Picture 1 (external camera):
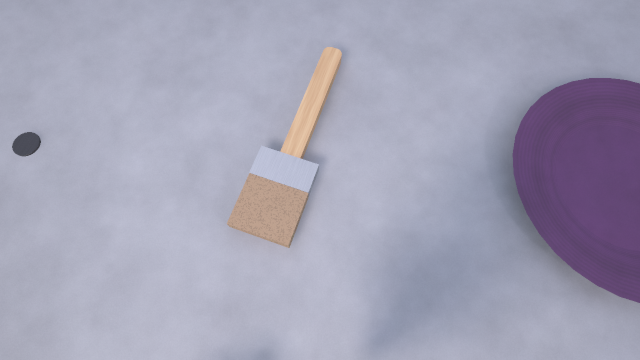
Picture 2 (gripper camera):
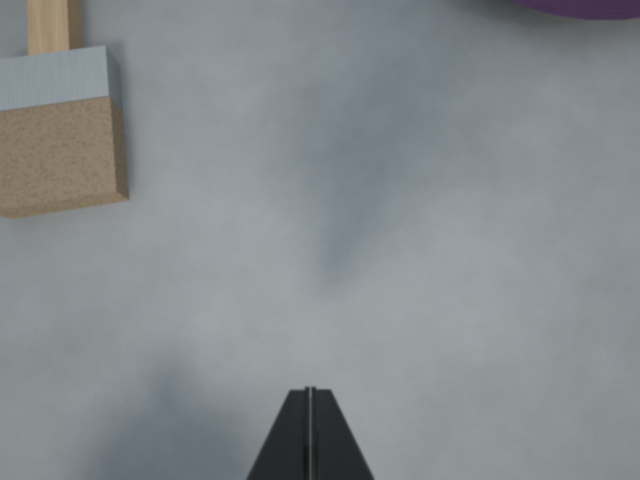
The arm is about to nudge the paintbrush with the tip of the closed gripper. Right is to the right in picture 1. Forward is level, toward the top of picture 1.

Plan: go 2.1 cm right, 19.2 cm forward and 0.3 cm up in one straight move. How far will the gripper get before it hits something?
All the way
